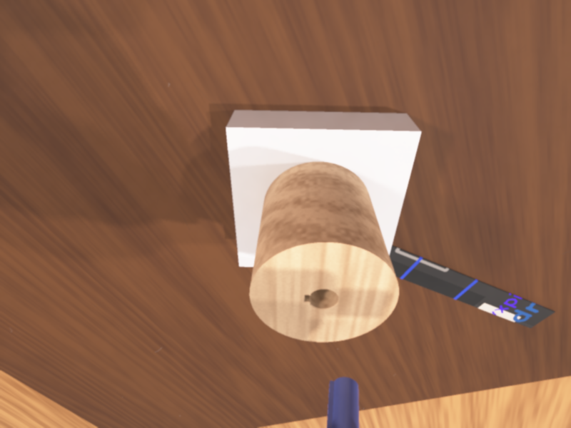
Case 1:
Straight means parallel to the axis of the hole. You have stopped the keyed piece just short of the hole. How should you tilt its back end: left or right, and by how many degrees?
Right, 6.8°

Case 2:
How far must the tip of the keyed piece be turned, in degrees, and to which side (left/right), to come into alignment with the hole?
6.8 degrees, left

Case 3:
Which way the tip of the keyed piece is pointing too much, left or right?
It points too much to the right.

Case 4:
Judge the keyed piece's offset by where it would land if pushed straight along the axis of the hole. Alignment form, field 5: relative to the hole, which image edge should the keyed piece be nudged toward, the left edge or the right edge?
Left edge

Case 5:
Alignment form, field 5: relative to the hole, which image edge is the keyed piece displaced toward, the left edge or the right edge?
Right edge

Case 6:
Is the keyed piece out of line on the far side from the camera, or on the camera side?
On the far side from the camera, 27.2 mm.

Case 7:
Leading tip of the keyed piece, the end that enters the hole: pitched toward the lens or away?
Away
